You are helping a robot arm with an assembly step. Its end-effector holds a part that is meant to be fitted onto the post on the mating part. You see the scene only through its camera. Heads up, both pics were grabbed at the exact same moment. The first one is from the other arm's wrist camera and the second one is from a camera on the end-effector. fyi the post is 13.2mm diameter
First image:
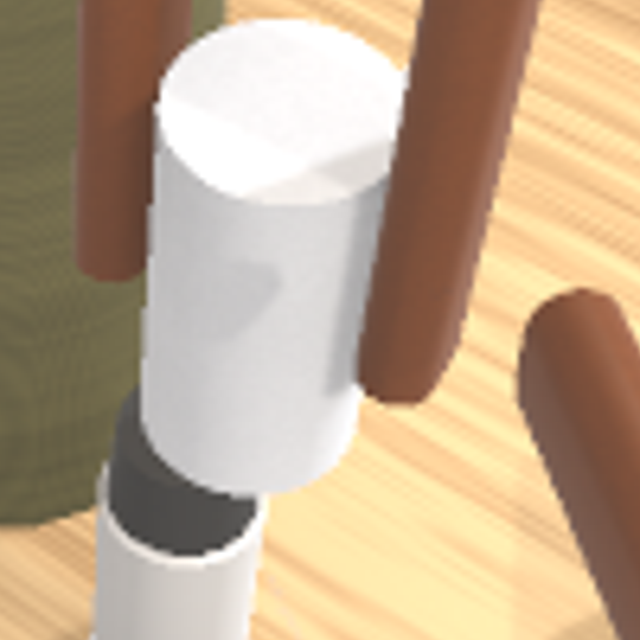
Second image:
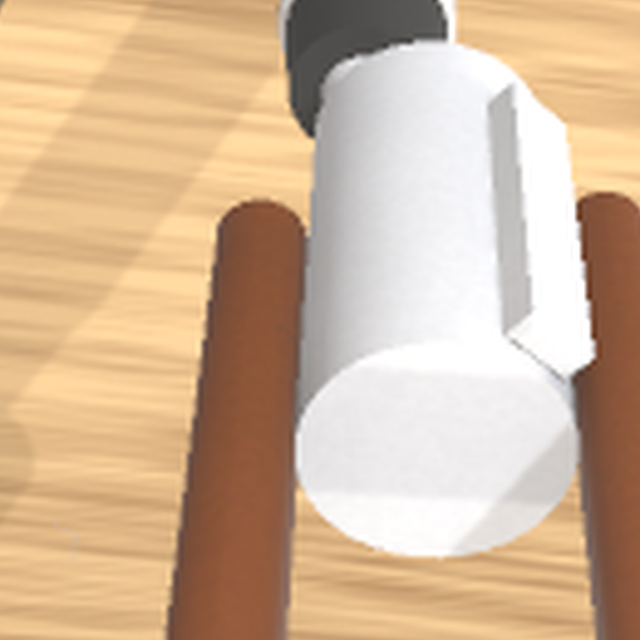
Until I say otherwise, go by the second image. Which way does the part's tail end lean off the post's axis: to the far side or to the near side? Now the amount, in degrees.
0 deg
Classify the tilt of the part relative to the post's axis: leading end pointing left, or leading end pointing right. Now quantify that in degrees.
0 deg
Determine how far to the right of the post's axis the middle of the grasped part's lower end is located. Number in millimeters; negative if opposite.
4.9
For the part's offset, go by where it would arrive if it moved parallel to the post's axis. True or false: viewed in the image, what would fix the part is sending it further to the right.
False
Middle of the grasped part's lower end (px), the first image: [247, 408]
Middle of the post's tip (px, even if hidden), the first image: [192, 383]
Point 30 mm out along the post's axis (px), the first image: [216, 133]
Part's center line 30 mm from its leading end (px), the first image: [278, 159]
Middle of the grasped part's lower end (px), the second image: [430, 139]
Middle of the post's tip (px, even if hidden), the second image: [364, 137]
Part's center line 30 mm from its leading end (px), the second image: [435, 399]
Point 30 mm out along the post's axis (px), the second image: [356, 397]
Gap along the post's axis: 0.2 mm
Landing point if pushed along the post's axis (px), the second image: [430, 138]
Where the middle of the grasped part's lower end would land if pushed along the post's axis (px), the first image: [247, 409]
